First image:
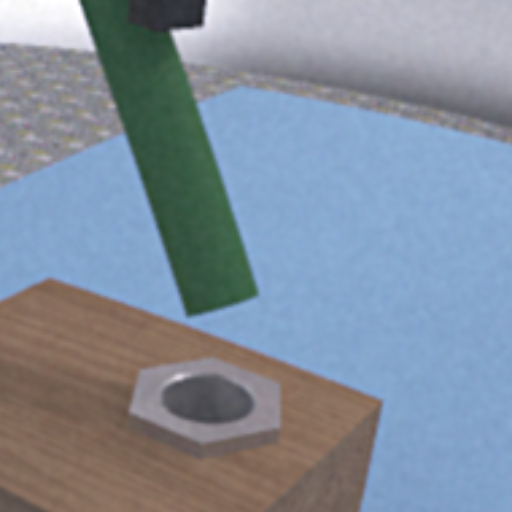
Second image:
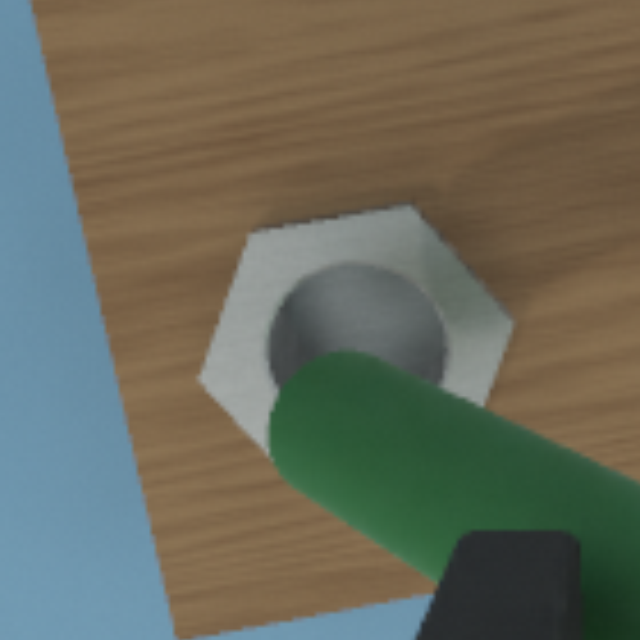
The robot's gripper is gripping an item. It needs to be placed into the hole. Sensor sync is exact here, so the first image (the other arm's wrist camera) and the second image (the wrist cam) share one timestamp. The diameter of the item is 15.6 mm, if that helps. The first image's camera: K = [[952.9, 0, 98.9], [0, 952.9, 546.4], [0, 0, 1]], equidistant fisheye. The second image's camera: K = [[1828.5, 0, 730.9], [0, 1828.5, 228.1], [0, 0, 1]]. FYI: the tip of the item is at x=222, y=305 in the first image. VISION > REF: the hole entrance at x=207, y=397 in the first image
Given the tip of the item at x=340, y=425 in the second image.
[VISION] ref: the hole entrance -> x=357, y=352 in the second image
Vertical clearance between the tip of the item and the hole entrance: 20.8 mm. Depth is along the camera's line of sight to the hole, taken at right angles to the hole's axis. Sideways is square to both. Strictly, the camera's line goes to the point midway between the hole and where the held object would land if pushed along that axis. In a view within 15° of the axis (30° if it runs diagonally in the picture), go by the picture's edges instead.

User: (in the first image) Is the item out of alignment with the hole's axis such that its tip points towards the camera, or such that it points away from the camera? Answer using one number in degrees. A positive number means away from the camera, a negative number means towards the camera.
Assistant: -20
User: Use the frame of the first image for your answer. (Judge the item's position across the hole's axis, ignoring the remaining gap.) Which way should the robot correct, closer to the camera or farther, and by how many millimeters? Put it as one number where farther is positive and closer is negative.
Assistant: -2 mm
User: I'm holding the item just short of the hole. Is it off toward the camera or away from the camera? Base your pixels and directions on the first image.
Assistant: It's off away from the camera.
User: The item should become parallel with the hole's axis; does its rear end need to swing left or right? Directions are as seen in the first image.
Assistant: right
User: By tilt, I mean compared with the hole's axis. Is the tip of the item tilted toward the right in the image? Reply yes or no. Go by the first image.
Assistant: yes
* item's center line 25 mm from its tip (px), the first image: x=184, y=188
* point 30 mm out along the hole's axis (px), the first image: x=217, y=266
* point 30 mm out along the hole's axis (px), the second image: x=330, y=426
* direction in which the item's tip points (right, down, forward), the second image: [-0.59, -0.15, 0.79]
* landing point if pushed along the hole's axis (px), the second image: x=357, y=373
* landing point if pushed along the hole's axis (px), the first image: x=215, y=393
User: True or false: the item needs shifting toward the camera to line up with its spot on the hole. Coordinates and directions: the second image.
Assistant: True
